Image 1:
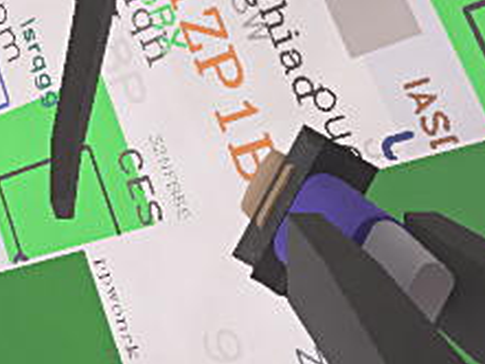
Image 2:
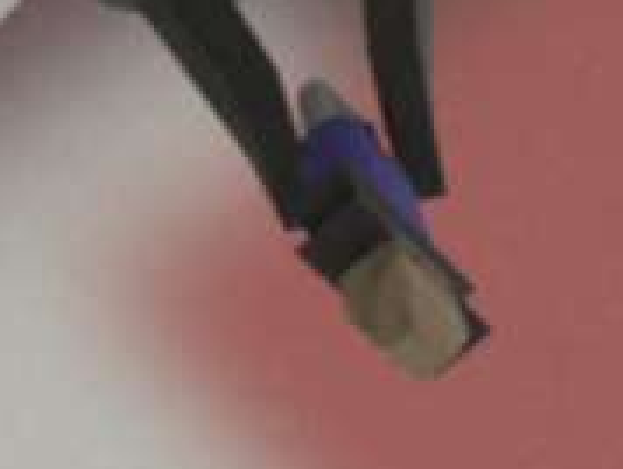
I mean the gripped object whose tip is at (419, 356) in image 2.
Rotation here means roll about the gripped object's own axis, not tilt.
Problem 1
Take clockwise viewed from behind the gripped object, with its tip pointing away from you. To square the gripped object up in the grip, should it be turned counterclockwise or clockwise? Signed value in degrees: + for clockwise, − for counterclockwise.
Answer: -29.6
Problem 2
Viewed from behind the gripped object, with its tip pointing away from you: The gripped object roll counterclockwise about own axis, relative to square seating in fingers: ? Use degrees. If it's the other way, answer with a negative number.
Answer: -29.6
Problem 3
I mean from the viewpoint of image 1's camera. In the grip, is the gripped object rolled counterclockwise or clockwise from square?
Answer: Clockwise
